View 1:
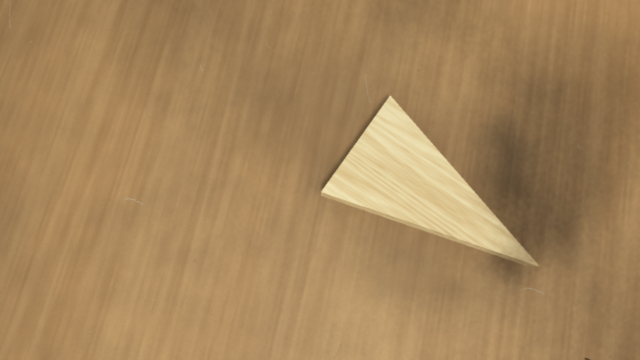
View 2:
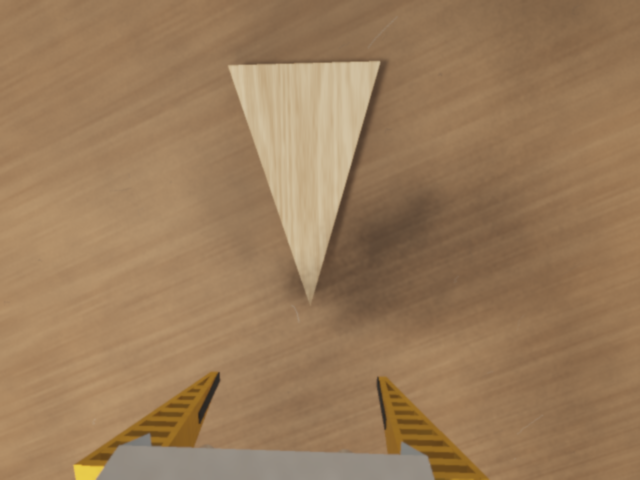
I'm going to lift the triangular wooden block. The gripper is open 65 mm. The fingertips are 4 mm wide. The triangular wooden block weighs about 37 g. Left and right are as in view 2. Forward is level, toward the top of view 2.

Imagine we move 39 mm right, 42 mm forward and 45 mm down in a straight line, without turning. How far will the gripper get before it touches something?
All the way
